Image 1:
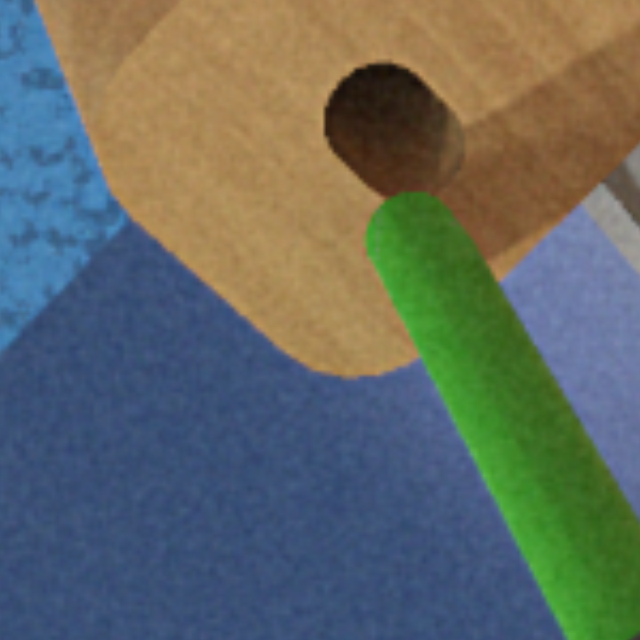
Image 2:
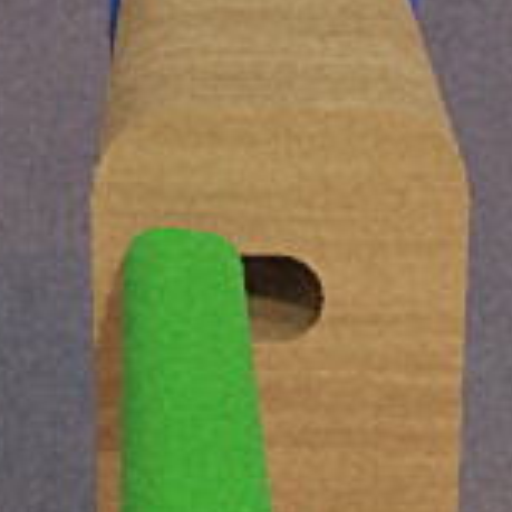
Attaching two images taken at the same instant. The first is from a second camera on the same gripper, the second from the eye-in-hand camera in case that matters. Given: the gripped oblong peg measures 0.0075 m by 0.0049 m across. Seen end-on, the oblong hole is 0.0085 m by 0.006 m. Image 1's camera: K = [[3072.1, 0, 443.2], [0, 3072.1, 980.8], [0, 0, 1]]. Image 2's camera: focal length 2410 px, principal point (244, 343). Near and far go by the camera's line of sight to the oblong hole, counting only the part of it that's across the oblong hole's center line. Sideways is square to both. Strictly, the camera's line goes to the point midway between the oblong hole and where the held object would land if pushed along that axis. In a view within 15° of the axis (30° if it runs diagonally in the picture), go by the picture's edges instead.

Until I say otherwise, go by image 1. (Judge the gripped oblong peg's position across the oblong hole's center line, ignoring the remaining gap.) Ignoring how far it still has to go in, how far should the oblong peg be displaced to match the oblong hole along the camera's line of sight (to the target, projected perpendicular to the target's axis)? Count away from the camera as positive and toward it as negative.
-5.4 mm
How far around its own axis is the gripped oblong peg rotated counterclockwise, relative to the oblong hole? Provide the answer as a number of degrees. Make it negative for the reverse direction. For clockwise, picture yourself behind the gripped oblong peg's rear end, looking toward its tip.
-7.6
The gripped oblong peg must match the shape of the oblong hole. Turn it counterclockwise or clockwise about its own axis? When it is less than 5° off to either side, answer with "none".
counterclockwise
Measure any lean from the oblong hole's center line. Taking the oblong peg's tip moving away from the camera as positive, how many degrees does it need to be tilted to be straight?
-1.6°
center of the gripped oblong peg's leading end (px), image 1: (423, 251)
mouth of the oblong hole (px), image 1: (395, 133)
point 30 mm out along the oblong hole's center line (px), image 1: (544, 382)
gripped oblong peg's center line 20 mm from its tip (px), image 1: (512, 411)
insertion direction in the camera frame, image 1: [-0.24, -0.59, 0.77]
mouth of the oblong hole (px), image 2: (257, 298)
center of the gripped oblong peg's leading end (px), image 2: (182, 265)
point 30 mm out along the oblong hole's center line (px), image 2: (268, 498)
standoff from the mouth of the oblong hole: 2.5 mm
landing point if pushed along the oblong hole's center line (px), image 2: (182, 252)
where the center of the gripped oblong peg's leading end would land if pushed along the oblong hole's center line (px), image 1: (412, 233)
